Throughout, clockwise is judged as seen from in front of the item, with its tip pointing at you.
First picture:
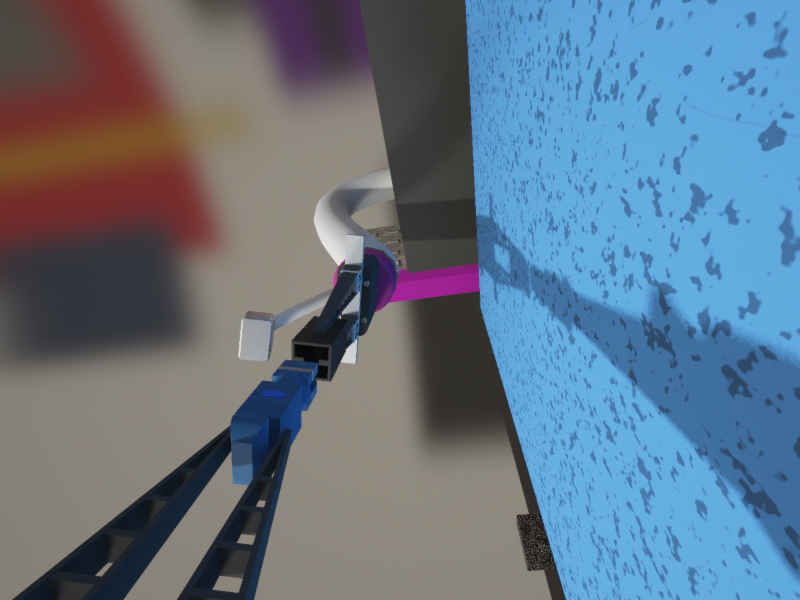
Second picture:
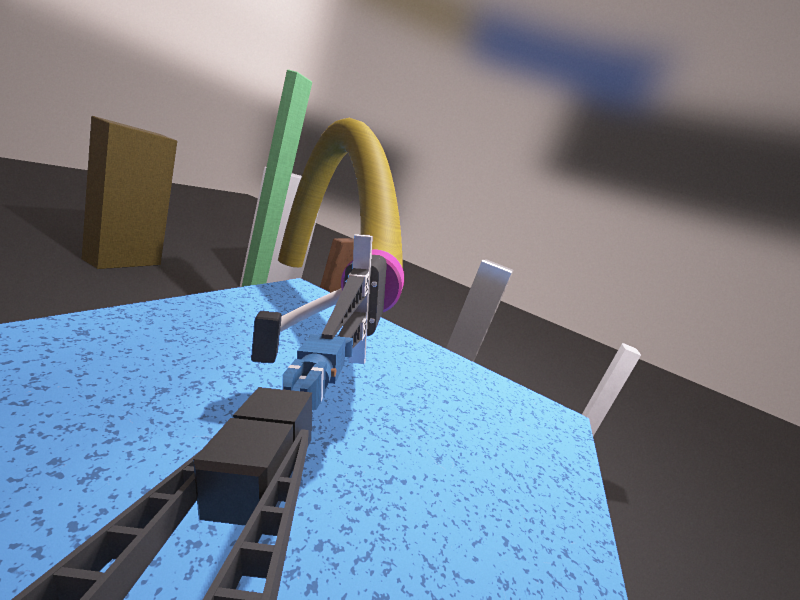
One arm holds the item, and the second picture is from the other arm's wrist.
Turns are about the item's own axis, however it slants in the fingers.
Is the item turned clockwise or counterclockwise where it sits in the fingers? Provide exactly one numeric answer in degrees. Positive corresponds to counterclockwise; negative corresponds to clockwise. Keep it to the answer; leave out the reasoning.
0
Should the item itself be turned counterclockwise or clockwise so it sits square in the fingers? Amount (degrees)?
0°
